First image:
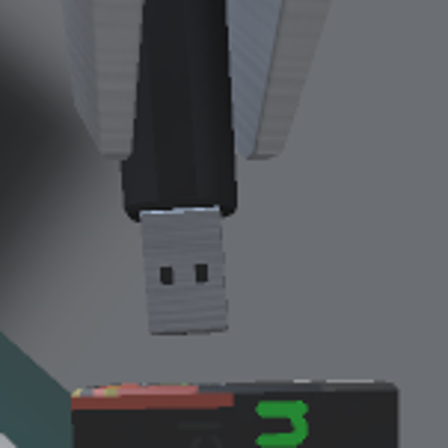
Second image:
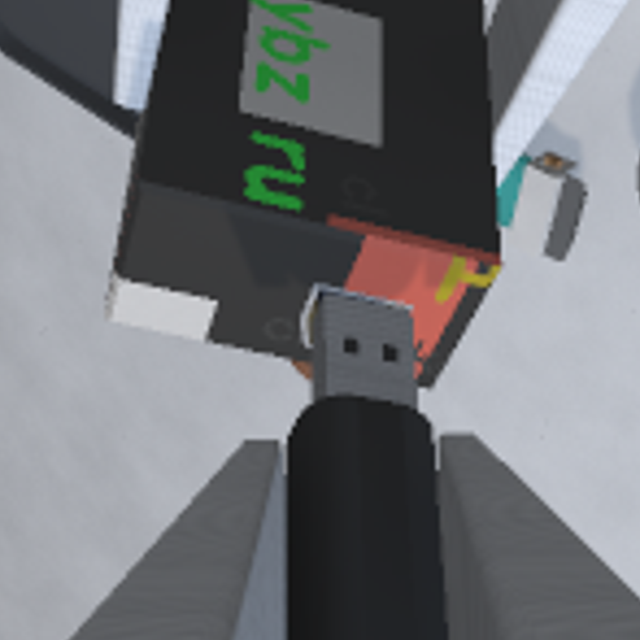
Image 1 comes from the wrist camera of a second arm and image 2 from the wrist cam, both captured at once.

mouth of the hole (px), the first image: (183, 384)
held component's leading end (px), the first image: (190, 333)
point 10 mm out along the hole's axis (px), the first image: (180, 293)
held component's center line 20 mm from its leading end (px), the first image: (176, 132)
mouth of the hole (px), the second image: (350, 324)
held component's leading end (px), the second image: (355, 326)
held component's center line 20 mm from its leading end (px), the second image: (361, 514)
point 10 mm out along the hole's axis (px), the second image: (348, 407)
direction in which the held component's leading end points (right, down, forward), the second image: [-0.02, -0.81, 0.59]
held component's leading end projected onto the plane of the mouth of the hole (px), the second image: (356, 281)
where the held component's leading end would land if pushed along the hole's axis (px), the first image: (191, 385)
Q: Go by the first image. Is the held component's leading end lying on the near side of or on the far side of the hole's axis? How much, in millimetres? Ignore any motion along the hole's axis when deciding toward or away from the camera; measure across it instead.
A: 5.9 mm to the near side
